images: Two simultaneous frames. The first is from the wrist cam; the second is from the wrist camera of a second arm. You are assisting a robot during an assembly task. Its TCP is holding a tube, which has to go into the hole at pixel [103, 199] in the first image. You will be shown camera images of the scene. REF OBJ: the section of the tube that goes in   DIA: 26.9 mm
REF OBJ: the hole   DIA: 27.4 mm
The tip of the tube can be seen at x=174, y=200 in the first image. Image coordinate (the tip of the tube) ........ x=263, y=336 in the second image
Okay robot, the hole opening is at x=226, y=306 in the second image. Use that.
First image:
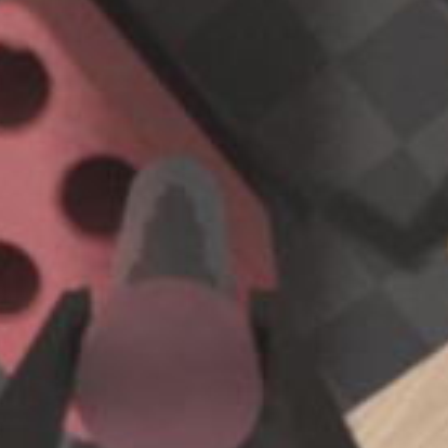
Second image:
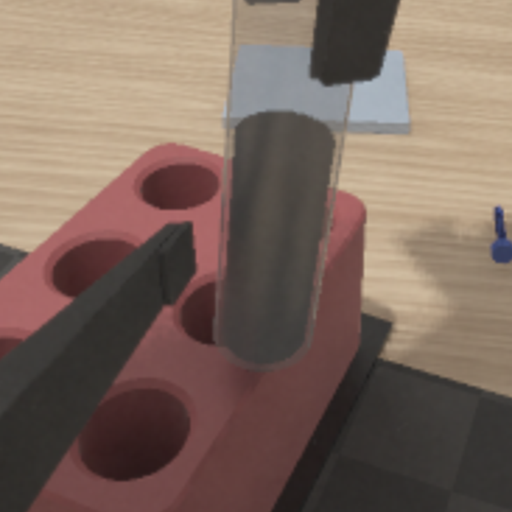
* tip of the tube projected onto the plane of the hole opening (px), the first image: x=175, y=190
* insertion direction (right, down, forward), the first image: [0.03, -0.41, 0.91]
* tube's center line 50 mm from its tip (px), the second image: x=279, y=196

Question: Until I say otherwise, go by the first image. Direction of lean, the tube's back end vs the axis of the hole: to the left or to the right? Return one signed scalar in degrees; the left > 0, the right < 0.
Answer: -0.3
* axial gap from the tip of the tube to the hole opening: 0.76 cm

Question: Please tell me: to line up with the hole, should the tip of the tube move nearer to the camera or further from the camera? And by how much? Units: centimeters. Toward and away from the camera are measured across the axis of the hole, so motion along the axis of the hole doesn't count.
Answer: further, 0.73 cm

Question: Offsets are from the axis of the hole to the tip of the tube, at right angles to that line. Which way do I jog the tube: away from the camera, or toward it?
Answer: away
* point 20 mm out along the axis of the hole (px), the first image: x=95, y=225
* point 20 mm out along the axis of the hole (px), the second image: x=221, y=258
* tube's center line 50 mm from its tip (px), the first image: x=172, y=255

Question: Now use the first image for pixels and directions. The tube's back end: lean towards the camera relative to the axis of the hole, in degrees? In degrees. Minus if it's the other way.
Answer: 6.8

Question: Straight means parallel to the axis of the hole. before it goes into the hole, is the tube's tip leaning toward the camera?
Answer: no
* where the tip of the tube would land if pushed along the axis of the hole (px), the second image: x=264, y=353

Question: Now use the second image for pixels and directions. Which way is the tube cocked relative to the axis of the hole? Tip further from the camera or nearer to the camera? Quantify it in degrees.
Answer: nearer, 0.5°
